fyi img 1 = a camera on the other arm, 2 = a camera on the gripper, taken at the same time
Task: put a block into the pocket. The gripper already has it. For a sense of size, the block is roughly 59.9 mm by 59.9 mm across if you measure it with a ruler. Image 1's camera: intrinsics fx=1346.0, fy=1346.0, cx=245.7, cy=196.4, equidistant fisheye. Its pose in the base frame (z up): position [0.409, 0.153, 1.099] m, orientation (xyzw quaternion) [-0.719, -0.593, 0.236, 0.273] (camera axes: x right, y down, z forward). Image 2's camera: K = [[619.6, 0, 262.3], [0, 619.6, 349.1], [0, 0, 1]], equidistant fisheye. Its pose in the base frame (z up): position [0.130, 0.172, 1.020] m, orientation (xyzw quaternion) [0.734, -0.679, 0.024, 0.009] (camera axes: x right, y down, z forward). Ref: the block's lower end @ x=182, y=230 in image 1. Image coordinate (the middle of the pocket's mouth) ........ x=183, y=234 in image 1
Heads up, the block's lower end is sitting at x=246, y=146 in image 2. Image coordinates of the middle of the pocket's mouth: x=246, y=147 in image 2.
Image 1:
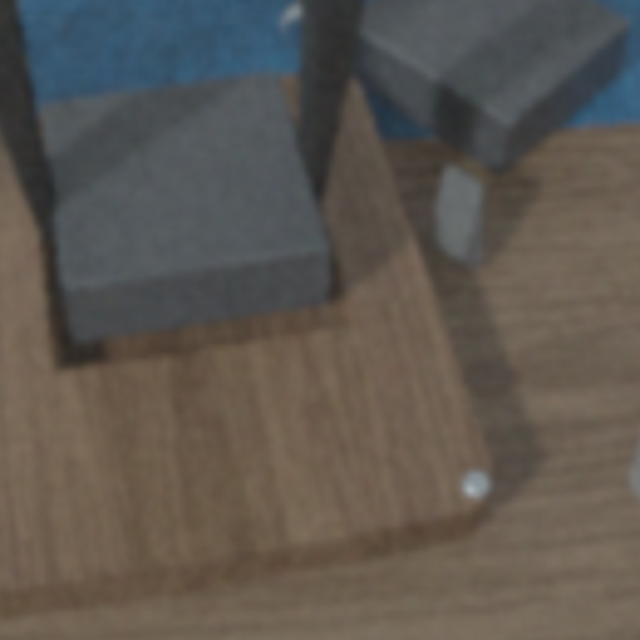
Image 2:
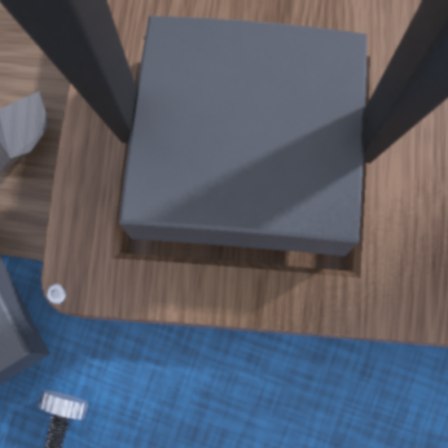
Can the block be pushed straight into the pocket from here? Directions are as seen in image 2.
Yes. It's lined up and straight, so push it straight in.
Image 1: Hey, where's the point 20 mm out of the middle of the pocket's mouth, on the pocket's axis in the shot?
x=178, y=179
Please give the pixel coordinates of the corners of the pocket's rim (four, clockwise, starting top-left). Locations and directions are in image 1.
x=38, y=158, x=287, y=122, x=346, y=319, x=62, y=363
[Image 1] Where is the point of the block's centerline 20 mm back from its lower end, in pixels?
x=177, y=175
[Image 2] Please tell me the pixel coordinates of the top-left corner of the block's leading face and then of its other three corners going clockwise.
x=159, y=53, x=350, y=69, x=341, y=253, x=135, y=236
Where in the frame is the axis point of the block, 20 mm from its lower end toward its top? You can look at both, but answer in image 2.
x=248, y=120
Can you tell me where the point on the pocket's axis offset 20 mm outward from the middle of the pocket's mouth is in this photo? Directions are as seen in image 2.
x=248, y=122
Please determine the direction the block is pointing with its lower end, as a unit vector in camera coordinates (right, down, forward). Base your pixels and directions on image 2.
[-0.05, 0.02, 1.00]
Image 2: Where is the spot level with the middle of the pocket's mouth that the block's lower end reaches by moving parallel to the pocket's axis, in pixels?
x=246, y=148
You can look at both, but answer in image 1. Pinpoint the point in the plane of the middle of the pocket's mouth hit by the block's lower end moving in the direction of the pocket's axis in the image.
x=182, y=234
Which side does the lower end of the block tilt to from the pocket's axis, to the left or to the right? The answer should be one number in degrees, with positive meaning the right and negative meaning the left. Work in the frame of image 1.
0
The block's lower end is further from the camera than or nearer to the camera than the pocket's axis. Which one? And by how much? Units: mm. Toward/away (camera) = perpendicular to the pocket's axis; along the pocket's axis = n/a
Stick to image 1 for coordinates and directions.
0 mm
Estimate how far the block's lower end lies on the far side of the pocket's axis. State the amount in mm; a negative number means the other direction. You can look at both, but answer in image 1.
0
